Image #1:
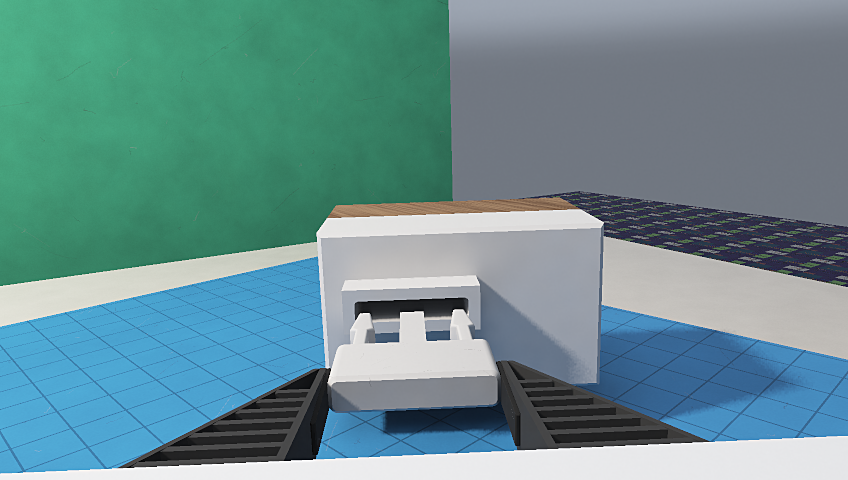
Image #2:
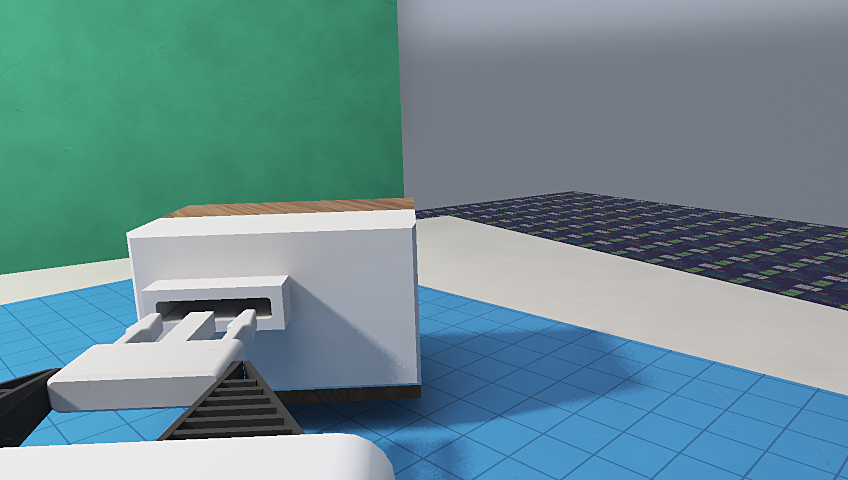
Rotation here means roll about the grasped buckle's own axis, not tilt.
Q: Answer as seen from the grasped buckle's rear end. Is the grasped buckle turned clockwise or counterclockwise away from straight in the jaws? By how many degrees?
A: 0°
